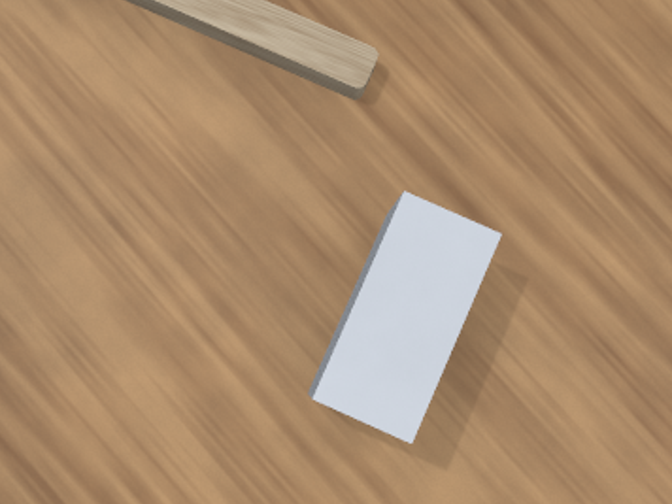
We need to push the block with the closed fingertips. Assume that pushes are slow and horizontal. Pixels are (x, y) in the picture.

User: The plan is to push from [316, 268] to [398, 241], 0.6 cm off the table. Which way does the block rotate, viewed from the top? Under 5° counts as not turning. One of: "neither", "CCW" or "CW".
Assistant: CW
